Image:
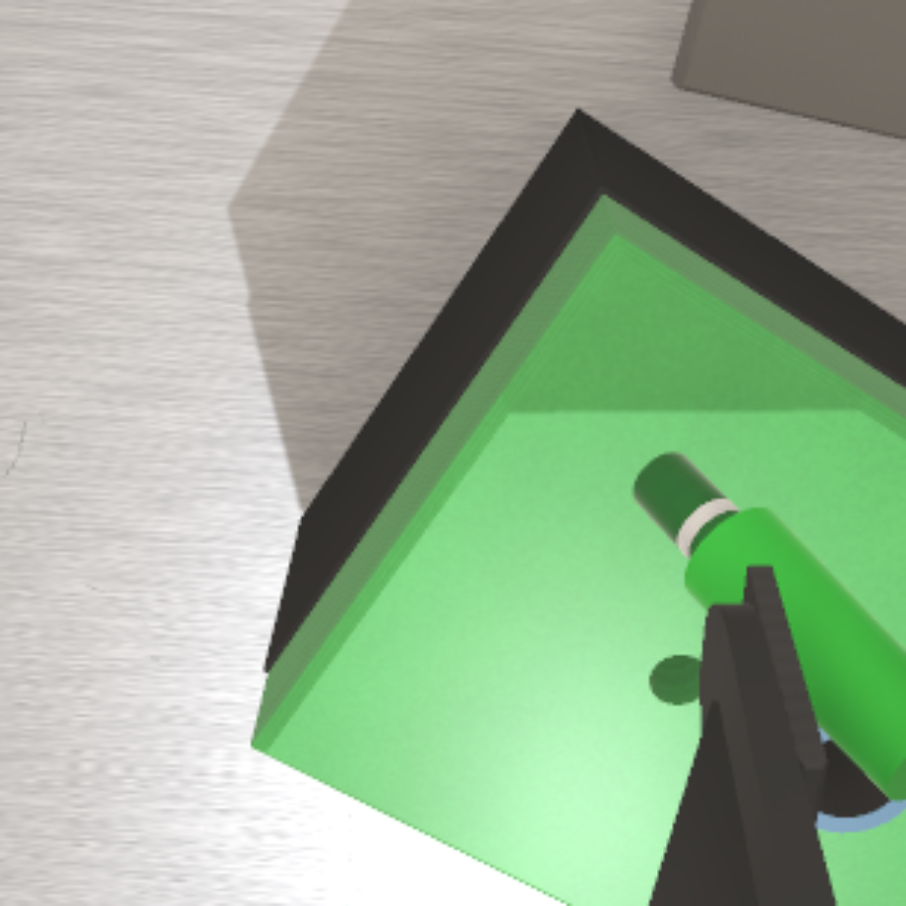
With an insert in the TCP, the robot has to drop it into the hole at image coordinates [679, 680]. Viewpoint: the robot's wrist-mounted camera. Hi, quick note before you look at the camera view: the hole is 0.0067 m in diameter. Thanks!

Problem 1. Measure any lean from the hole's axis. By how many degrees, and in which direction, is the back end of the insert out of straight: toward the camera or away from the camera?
23°, away from the camera
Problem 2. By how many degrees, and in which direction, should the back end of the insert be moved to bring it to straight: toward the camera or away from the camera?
23°, toward the camera
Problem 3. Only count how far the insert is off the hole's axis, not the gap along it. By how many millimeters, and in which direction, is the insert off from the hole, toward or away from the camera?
31.4 mm toward the camera
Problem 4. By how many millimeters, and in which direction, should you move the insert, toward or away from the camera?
31.4 mm away from the camera
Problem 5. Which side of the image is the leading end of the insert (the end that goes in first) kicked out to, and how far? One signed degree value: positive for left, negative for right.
24°
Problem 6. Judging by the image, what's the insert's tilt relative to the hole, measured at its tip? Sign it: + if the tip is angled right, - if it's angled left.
-24°
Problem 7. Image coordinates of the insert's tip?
x=659, y=477
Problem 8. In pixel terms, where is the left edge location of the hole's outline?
x=649, y=686
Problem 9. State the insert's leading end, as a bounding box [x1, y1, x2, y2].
[631, 450, 686, 504]
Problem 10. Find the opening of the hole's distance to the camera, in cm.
15.6 cm
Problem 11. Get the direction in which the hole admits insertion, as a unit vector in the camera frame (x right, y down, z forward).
[-0.01, -0.40, 0.91]
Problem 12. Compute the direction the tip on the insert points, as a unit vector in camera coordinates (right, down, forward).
[-0.50, -0.56, 0.66]
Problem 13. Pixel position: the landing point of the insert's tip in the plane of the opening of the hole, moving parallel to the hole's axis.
x=645, y=424
